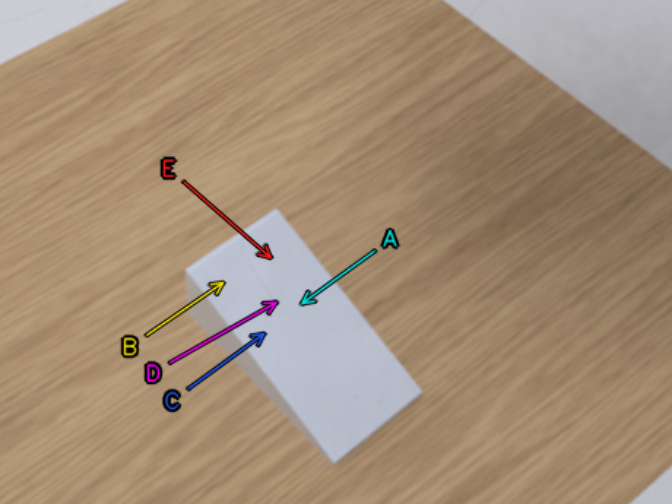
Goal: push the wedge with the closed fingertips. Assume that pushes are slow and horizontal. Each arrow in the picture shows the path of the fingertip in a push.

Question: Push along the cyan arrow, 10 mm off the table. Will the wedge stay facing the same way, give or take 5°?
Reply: Yes.
